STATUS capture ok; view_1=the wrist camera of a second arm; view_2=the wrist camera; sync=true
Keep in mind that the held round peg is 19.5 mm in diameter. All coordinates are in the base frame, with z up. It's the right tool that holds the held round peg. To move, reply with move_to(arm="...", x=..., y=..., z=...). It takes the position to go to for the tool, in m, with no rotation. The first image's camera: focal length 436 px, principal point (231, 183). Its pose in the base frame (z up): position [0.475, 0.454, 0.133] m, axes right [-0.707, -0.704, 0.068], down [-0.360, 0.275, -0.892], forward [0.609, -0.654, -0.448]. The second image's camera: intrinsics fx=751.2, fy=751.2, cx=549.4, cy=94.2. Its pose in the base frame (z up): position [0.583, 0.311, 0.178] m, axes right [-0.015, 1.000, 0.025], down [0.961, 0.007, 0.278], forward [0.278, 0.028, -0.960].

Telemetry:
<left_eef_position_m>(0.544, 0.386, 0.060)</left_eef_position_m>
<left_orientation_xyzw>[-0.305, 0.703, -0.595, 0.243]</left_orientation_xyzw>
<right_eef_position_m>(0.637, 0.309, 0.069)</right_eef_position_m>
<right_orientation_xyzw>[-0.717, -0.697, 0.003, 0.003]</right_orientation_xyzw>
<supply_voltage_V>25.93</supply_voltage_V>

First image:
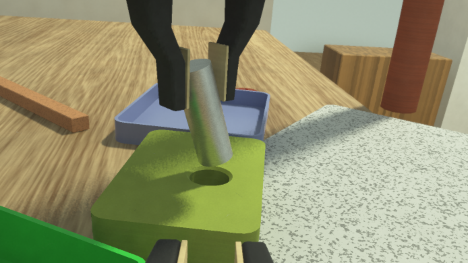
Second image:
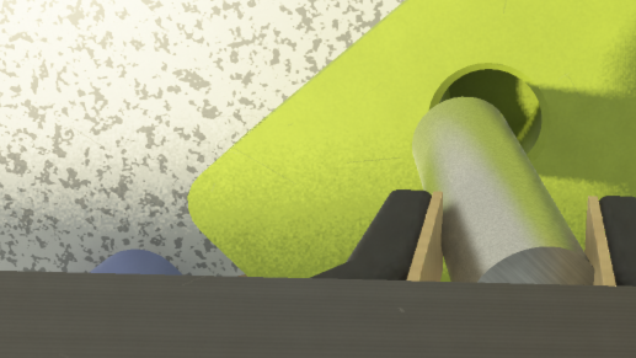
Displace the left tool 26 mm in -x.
move_to(arm="left", x=0.518, y=0.386, z=0.060)
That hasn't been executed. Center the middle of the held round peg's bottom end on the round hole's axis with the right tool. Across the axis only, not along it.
move_to(arm="right", x=0.636, y=0.314, z=0.069)
